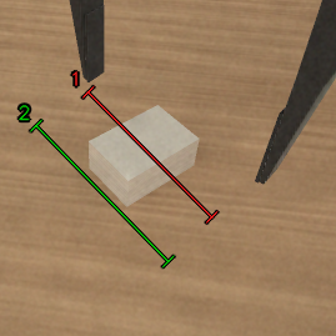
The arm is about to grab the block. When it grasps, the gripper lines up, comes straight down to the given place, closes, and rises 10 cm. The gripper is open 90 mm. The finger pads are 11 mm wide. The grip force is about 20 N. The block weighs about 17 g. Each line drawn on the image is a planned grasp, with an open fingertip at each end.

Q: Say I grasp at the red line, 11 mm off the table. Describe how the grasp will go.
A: It's held firmly, and lifts cleanly.
